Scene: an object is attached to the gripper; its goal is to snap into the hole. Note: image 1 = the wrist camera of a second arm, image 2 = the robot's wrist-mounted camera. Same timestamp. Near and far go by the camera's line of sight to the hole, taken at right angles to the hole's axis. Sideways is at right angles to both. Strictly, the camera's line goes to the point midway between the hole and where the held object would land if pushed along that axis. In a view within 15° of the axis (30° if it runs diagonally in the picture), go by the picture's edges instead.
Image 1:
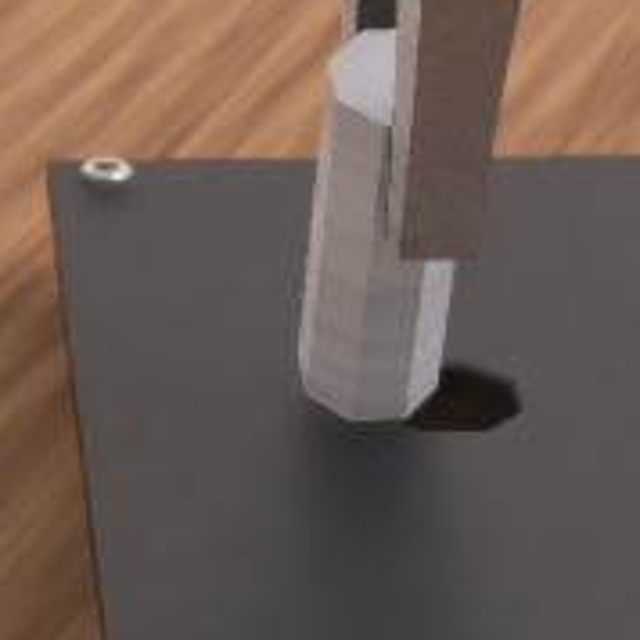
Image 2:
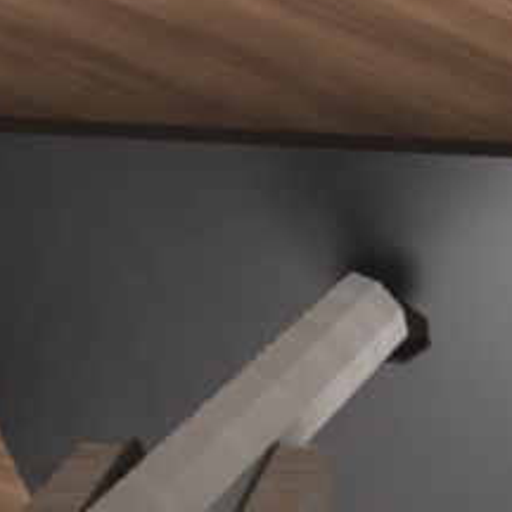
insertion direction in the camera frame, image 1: [0.00, 0.93, 0.36]
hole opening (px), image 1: (443, 395)
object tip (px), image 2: (372, 308)
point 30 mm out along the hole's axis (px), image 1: (461, 65)
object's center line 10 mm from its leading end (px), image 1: (377, 288)
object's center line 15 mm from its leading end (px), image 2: (276, 403)
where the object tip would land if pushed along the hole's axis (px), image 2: (378, 295)
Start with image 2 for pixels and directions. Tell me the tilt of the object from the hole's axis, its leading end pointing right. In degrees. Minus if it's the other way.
19
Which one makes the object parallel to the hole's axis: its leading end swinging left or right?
left
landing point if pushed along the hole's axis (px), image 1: (366, 394)
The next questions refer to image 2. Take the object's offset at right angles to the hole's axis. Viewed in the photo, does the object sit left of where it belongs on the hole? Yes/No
Yes
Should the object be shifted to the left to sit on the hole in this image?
No
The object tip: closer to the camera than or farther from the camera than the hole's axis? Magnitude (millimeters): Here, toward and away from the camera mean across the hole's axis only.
6.1 mm closer
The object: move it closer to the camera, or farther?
Farther
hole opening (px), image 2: (382, 329)
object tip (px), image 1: (367, 371)
